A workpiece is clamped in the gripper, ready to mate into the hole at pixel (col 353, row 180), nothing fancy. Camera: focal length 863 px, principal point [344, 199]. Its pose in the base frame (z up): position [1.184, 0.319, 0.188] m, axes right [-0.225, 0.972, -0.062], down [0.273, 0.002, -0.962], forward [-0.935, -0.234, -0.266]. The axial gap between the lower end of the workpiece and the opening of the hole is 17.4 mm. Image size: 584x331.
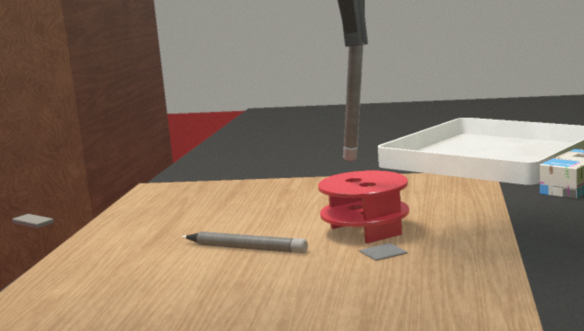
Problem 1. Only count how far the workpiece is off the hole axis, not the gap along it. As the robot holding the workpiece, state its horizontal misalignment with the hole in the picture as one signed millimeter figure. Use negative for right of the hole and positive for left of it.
+1.6 mm
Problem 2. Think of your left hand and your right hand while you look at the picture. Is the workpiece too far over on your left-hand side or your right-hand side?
It's too far over on the left-hand side.
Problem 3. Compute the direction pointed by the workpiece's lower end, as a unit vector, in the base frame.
[-0.14, -0.14, -0.98]
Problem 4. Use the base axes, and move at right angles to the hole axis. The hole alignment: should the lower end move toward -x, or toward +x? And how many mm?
7.2 mm -x
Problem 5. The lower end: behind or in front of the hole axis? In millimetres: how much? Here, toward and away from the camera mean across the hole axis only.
Hard to tell from this view: somewhere between 15.0 mm in front and 2.0 mm in front. A closer look or another angle would help.
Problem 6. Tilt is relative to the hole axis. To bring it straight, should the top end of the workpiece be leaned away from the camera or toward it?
Lean it 10 degrees away from the camera.
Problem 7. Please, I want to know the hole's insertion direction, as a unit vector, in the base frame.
[0.00, 0.00, -1.00]
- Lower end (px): [350, 158]
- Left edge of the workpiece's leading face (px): [344, 158]
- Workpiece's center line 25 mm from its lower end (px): [351, 125]
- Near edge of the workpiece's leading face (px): [350, 160]
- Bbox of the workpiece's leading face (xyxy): [344, 156, 355, 160]
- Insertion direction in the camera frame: [0.06, 0.96, 0.27]
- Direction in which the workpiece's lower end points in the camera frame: [-0.05, 0.90, 0.43]
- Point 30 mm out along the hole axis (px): [351, 138]
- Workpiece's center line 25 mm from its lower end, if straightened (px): [347, 123]
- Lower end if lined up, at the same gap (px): [352, 156]
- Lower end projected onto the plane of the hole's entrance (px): [351, 182]
